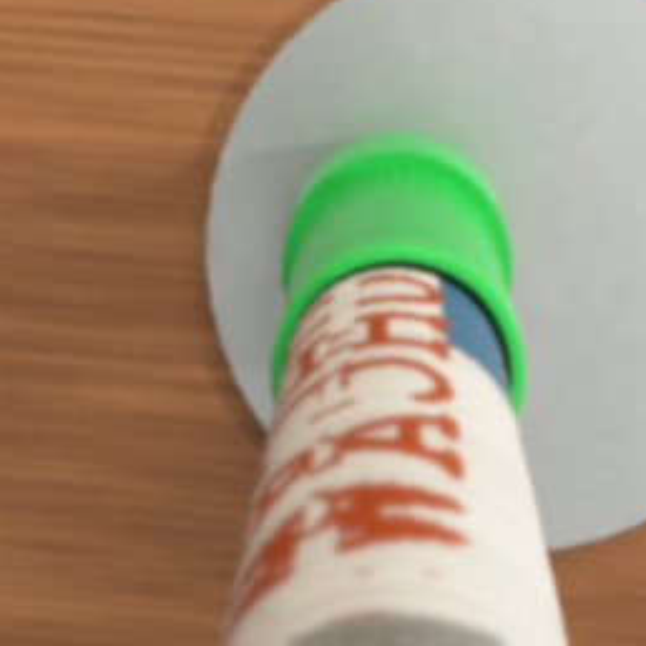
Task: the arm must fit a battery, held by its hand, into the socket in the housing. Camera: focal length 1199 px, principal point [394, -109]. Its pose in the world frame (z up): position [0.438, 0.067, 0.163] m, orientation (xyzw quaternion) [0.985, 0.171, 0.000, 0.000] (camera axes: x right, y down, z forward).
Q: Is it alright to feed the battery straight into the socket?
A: Yes. It's lined up and straight, so push it straight in.
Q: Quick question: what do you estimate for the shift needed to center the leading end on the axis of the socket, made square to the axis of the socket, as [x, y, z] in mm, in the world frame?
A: [0.4, 0.2, 0.0]
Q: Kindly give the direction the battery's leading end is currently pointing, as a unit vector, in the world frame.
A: [0.00, 0.00, -1.00]
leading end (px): [393, 376]
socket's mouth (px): [397, 375]
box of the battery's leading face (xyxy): [284, 267, 501, 484]
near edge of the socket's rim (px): [397, 260]
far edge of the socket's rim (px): [397, 490]
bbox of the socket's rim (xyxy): [282, 260, 512, 490]
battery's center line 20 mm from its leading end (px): [393, 478]
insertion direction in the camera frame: [0.00, 0.00, 1.00]
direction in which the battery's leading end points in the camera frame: [0.00, 0.00, 1.00]
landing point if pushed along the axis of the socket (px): [393, 375]
